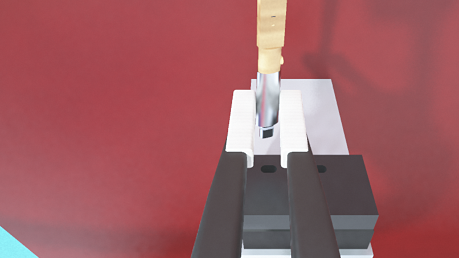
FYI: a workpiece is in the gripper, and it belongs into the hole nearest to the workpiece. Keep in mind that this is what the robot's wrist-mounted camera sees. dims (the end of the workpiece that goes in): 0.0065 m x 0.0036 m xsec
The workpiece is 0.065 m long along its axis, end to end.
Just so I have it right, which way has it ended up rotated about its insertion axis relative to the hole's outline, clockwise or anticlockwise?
Anticlockwise

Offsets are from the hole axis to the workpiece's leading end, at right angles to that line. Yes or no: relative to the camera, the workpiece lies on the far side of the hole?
Yes

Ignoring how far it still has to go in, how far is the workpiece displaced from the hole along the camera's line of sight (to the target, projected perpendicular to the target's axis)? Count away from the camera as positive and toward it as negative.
+4.9 mm

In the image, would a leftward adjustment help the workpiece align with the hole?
No

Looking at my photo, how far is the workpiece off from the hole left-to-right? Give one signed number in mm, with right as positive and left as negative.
-0.9 mm

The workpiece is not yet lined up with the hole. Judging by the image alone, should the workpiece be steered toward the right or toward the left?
Toward the right

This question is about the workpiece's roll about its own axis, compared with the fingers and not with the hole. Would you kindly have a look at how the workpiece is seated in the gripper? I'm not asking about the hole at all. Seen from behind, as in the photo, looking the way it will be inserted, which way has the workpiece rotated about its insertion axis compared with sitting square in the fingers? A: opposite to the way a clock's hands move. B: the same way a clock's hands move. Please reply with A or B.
A

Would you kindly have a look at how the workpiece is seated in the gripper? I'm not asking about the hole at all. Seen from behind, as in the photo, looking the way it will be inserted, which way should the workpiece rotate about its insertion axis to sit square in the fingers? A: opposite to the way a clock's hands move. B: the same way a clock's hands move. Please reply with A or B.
B

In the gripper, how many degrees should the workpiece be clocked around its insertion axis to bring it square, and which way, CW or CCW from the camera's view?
21° CW

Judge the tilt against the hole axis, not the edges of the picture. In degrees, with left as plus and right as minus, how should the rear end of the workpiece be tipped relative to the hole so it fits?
+2°

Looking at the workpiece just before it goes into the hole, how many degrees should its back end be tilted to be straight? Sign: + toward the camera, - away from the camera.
+5°
